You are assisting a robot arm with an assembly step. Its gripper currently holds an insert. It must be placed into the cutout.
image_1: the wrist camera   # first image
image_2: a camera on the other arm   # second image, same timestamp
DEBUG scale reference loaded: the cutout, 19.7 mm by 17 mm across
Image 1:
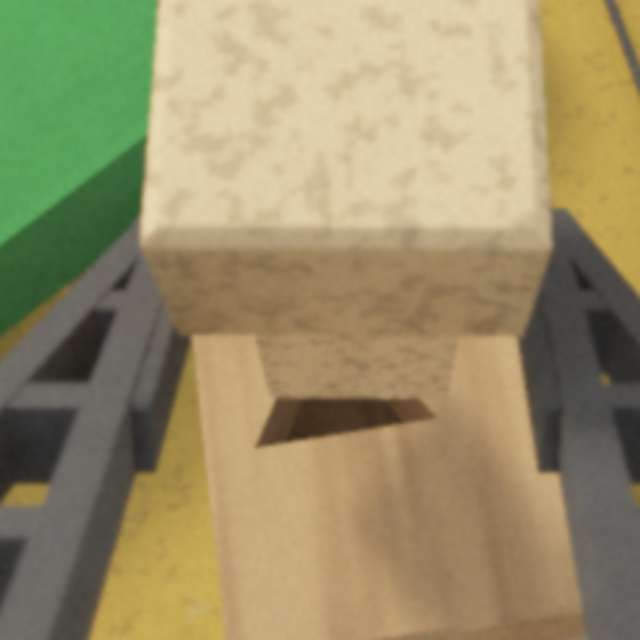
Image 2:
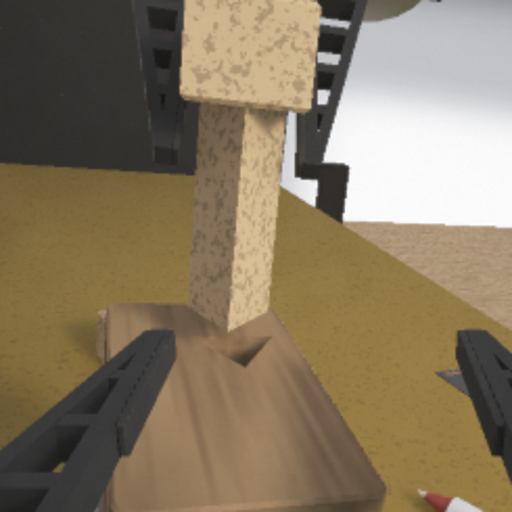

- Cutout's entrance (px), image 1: [338, 382]
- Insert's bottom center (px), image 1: [359, 348]
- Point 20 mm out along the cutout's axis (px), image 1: [330, 318]
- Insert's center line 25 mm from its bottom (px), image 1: [356, 269]
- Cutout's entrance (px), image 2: [235, 345]
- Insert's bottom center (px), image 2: [227, 316]
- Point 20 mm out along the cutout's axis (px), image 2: [244, 261]
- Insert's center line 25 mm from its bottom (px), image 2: [236, 203]
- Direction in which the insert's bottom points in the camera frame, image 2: [-0.11, 0.96, 0.24]
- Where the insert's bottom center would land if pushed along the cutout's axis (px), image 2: [224, 347]
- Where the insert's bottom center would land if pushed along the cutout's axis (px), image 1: [361, 370]

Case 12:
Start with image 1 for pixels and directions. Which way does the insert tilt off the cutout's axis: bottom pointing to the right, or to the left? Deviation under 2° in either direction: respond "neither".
neither

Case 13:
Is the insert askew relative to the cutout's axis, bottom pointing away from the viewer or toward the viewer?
Away

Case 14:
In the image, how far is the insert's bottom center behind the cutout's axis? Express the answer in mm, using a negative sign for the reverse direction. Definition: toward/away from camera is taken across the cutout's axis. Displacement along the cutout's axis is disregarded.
+1.0

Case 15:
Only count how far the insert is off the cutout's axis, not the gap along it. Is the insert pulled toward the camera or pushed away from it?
pushed

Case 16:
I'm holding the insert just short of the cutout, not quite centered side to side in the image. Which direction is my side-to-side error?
Rightward.

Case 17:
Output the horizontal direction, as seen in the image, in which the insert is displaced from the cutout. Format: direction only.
right

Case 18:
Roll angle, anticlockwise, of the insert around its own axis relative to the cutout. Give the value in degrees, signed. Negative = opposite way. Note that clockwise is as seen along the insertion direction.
-10
